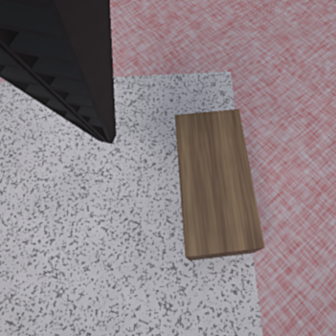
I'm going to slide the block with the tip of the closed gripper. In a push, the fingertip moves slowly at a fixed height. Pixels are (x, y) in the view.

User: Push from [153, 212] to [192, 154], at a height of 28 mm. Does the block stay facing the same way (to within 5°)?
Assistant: No
